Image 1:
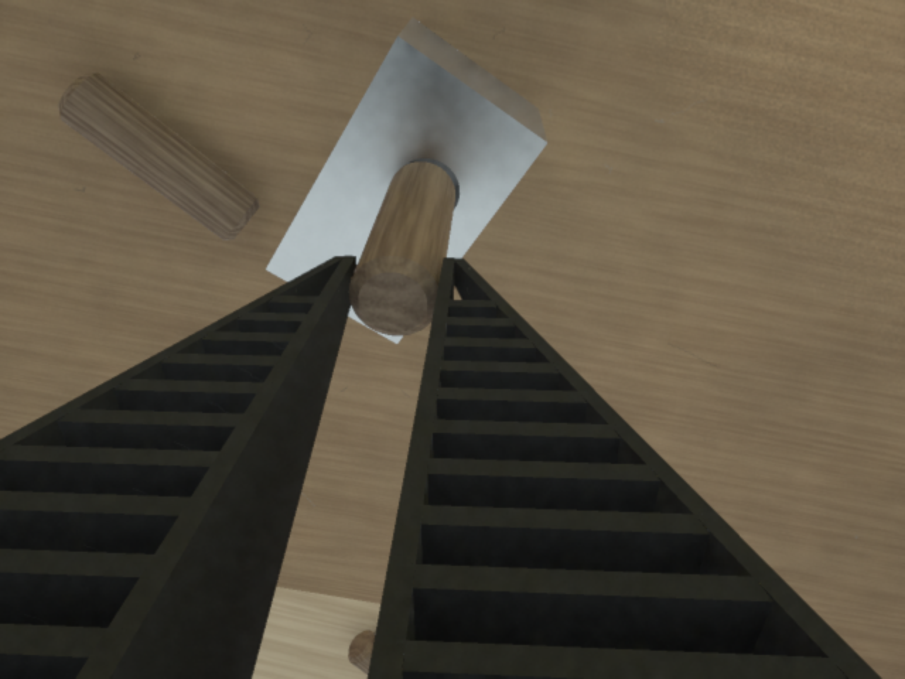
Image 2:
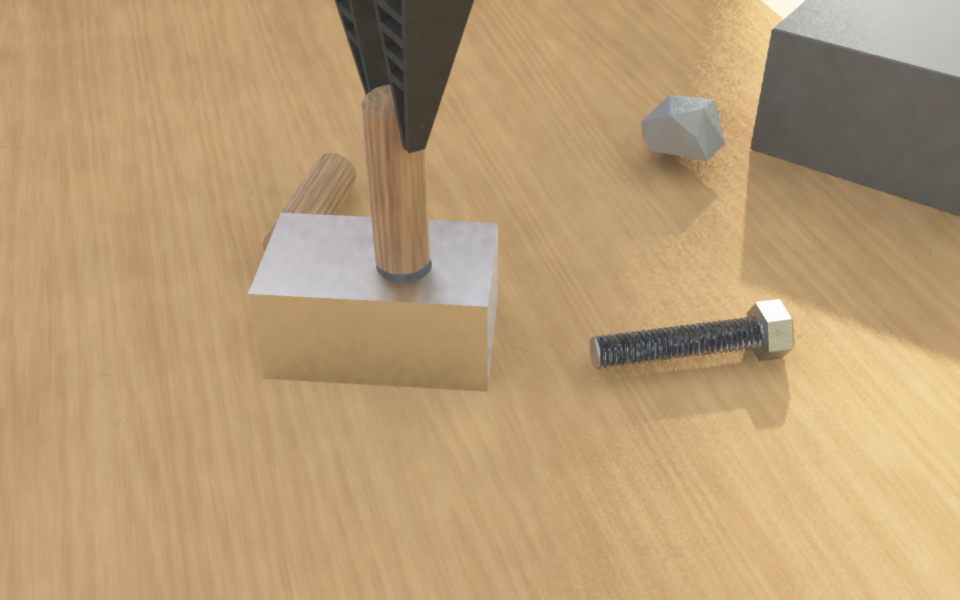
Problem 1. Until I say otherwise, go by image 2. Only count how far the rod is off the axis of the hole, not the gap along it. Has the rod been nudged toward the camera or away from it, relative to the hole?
Away from it
